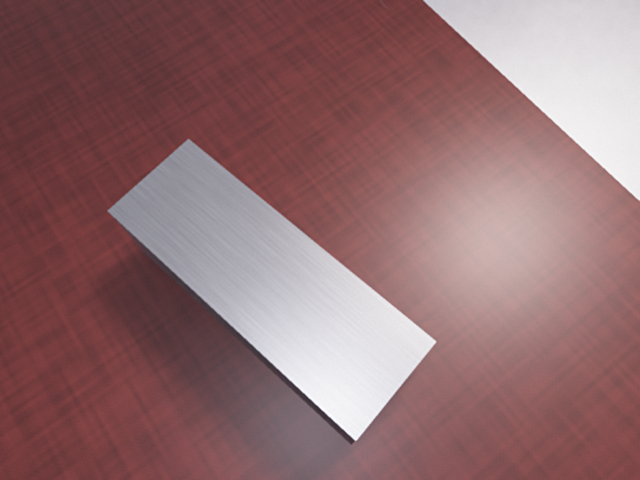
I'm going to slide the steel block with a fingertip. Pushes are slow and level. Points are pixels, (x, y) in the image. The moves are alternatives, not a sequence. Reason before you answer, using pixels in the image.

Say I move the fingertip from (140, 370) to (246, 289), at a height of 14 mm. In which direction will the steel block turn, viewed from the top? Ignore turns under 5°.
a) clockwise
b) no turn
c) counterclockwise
Center of mass: (269, 291)
Looking along the push, its line passes 9 mm left of the center of mass.
Pushing on the left turns it clockwise.
Answer: a

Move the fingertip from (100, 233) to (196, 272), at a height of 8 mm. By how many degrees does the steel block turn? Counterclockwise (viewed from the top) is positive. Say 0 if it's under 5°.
Center of mass: (269, 291)
The line of the push goes through the center of mass.
That leaves almost no lever to turn it.
Answer: 0

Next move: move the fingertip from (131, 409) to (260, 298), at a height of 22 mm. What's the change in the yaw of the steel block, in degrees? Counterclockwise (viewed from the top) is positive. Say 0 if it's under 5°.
Center of mass: (269, 291)
The line of the push goes through the center of mass.
That leaves almost no lever to turn it.
Answer: 0
